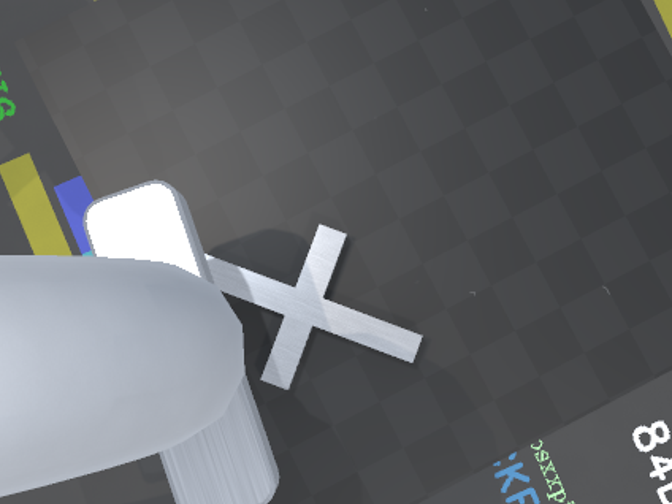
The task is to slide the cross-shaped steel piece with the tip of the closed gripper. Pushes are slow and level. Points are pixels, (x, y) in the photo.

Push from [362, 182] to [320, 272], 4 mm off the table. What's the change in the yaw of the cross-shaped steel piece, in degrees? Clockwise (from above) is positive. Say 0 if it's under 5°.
0
